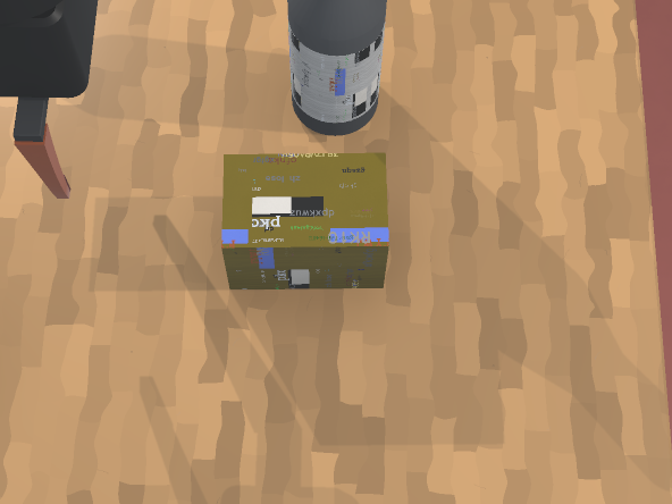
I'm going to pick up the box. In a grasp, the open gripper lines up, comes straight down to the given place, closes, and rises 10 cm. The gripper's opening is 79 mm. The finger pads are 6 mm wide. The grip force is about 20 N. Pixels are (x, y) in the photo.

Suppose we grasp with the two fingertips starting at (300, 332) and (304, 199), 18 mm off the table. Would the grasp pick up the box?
No
